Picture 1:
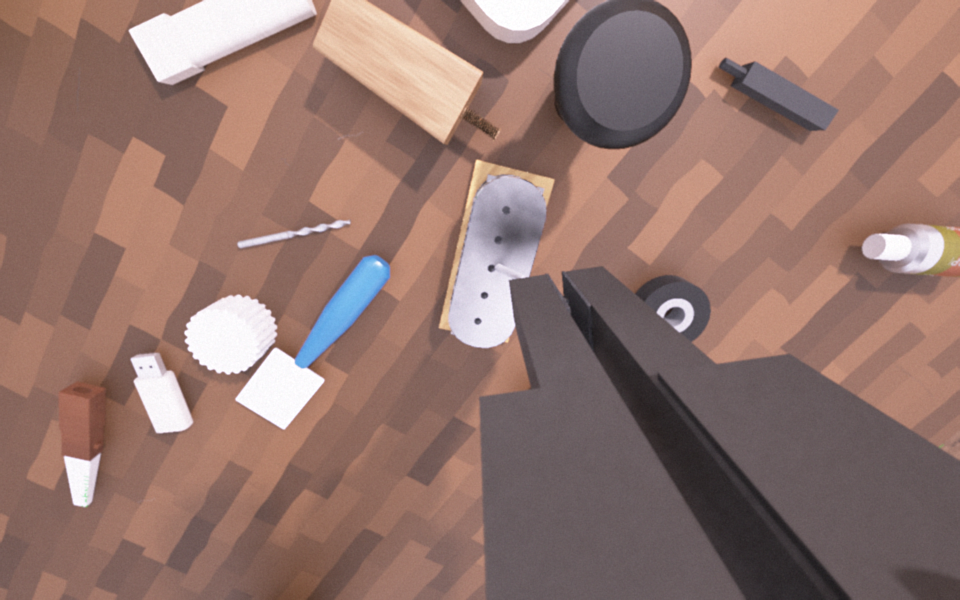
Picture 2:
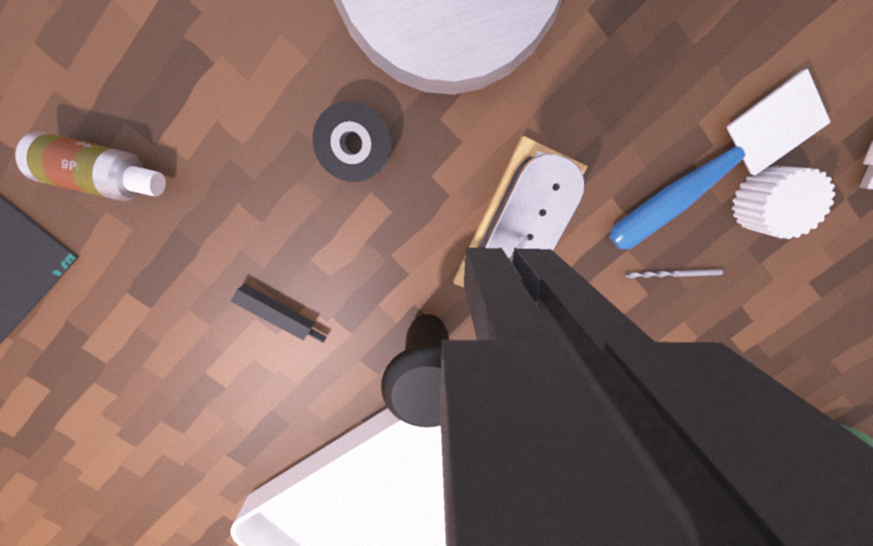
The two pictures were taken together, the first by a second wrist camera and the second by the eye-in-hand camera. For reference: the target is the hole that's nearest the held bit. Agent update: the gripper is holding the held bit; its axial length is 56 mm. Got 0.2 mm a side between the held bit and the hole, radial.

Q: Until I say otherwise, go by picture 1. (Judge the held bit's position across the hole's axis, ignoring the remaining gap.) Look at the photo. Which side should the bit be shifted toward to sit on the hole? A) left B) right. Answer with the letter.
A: A

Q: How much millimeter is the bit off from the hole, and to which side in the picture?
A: 3.1 mm to the right

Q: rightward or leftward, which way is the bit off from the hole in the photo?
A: rightward

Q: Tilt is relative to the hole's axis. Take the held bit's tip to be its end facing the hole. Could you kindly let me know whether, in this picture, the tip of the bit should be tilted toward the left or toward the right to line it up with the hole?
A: The tip should be tilted toward the right.

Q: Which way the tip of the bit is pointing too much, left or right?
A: It points too much to the left.
